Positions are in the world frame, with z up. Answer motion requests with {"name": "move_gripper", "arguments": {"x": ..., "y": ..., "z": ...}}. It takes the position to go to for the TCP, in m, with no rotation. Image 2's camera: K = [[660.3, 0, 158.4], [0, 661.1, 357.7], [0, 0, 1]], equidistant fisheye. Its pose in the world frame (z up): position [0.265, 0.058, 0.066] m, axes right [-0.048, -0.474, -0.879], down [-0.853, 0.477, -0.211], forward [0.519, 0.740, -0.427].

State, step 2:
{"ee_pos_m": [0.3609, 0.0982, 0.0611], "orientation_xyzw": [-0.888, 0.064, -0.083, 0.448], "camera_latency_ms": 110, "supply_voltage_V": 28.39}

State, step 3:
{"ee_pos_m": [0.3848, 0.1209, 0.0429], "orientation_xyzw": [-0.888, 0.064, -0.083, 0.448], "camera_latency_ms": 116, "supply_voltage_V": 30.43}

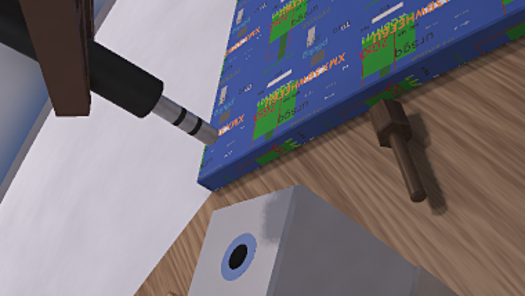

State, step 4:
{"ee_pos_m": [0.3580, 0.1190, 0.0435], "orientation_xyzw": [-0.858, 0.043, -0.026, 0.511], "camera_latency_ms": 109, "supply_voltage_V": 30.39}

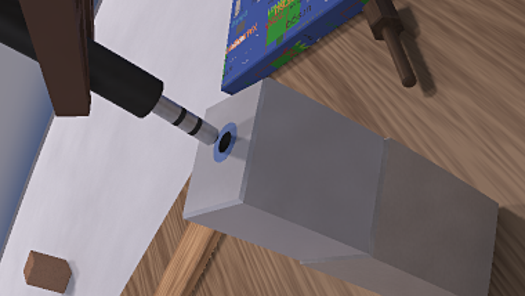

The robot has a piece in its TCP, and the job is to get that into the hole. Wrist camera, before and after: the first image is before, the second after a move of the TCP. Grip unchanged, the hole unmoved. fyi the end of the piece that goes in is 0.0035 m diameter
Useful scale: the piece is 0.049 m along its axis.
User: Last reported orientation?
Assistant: [-0.858, 0.043, -0.026, 0.511]
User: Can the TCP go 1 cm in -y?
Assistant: {"name": "move_gripper", "arguments": {"x": 0.3580, "y": 0.1090, "z": 0.0435}}
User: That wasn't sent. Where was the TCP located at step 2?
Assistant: [0.3609, 0.0982, 0.0611]
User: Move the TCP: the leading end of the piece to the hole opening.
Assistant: {"name": "move_gripper", "arguments": {"x": 0.3568, "y": 0.1181, "z": 0.0420}}
